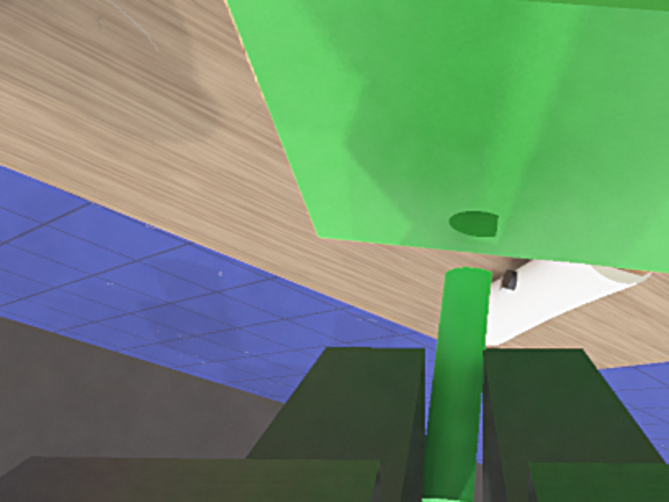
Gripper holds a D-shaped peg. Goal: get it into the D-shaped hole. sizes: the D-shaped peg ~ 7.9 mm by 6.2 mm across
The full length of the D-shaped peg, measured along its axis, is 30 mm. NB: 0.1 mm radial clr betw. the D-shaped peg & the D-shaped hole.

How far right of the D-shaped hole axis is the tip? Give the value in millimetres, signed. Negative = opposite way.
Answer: 0
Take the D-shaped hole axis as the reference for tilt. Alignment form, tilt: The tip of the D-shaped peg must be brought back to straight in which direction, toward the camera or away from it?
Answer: The tip must be brought back 3° toward the camera.
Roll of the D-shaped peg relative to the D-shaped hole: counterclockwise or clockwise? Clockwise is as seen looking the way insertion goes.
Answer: clockwise
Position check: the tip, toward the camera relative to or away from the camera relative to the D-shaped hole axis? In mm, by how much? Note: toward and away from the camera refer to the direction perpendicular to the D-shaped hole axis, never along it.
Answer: away, 9 mm
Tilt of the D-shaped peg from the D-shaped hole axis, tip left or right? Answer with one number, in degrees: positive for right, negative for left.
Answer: 0
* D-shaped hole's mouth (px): [479, 224]
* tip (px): [472, 278]
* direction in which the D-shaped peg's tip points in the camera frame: [0.12, -0.85, 0.51]
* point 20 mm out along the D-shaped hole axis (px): [464, 373]
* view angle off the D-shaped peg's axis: 67°
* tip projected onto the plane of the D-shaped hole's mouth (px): [475, 249]
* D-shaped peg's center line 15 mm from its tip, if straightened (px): [461, 385]
